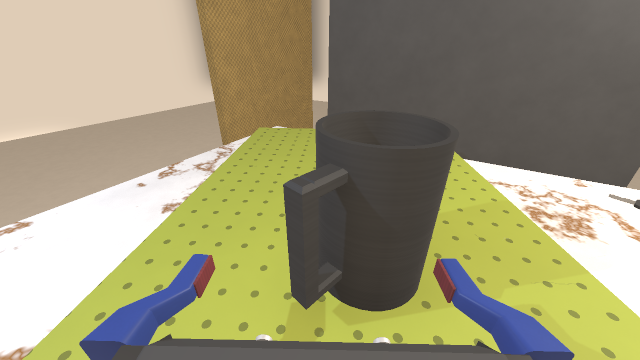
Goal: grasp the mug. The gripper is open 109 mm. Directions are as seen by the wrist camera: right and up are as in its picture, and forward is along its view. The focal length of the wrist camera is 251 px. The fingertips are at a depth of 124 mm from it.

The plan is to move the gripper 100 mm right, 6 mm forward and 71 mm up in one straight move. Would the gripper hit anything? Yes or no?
Yes
